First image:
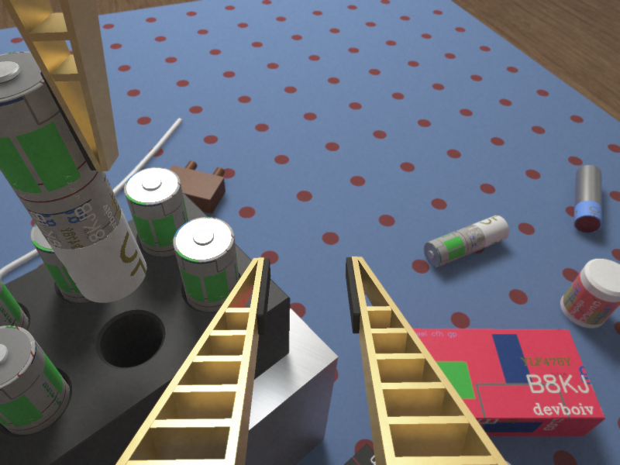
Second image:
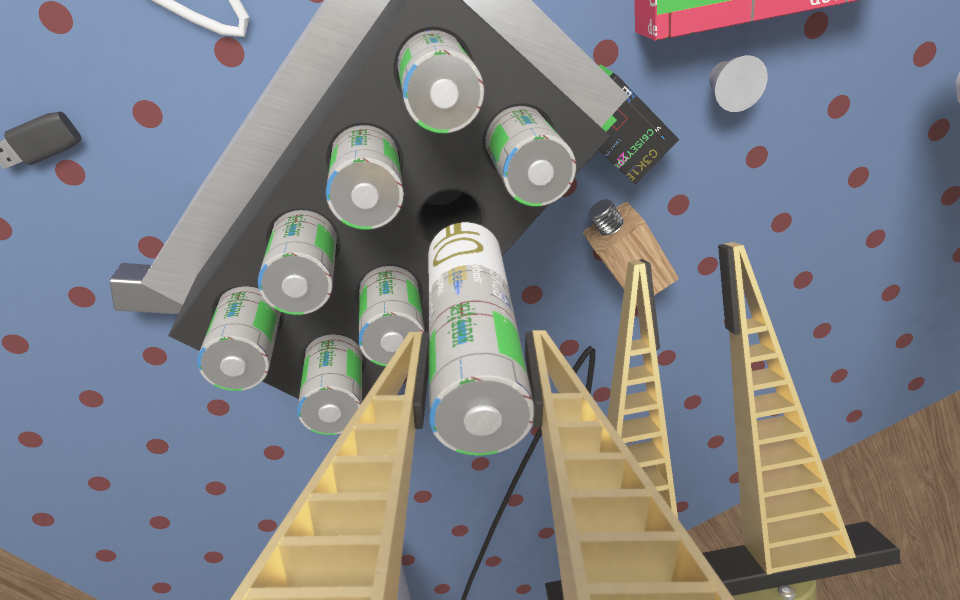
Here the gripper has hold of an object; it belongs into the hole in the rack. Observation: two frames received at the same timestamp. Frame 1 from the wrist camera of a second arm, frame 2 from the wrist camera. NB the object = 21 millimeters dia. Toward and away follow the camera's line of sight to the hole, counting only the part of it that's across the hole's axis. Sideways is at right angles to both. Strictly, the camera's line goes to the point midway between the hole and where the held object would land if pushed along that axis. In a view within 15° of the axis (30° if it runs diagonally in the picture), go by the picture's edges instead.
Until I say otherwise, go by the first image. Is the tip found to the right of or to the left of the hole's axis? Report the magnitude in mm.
right, 2.7 mm
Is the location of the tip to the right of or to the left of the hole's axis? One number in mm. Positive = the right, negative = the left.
2.7
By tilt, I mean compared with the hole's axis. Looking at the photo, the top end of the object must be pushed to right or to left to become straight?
right
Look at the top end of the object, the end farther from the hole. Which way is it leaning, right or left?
Left
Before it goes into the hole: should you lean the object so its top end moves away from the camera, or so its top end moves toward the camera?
toward
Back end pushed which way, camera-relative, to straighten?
Toward the camera.
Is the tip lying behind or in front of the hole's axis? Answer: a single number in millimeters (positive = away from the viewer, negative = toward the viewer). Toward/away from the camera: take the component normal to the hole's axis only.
2.7
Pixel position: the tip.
(113,275)
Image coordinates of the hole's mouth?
(131,338)
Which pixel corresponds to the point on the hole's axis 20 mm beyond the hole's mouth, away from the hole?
(117,307)
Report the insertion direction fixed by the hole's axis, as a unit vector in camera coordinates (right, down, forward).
[-0.04, 0.66, 0.75]
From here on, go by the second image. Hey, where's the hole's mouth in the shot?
(451,221)
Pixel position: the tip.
(464,254)
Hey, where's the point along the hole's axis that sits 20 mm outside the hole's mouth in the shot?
(458,248)
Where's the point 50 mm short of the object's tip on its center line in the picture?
(475,357)
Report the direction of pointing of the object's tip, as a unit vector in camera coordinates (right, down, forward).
[-0.07, -0.52, 0.85]
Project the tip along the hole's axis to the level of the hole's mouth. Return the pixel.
(451,211)
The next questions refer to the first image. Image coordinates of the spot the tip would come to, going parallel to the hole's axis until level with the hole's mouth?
(135,329)
